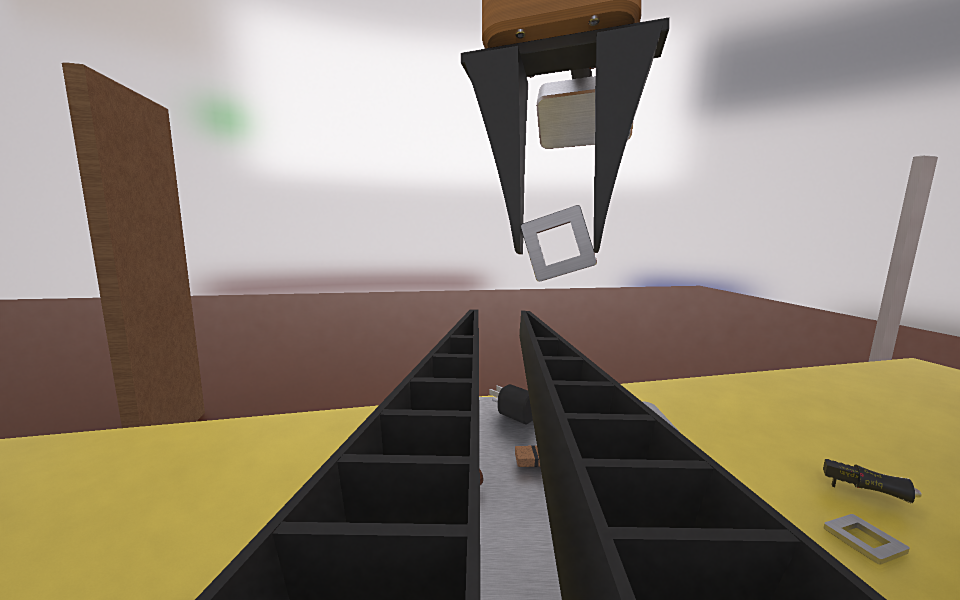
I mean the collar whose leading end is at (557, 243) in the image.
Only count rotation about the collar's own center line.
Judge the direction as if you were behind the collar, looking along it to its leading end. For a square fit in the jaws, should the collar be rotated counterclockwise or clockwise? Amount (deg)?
counterclockwise, 17.0°
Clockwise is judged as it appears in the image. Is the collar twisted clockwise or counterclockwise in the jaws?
counterclockwise
